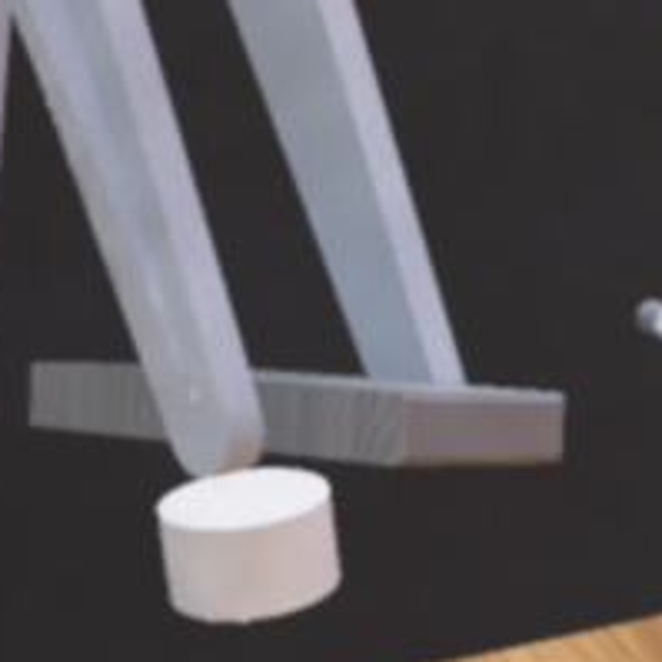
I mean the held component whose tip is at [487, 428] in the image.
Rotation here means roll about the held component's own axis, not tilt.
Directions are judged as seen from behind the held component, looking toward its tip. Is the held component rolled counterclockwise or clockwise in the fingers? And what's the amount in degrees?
counterclockwise, 8°
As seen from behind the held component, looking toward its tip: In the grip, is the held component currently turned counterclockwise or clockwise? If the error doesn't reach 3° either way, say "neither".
counterclockwise
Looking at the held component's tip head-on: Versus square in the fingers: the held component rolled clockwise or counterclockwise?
clockwise
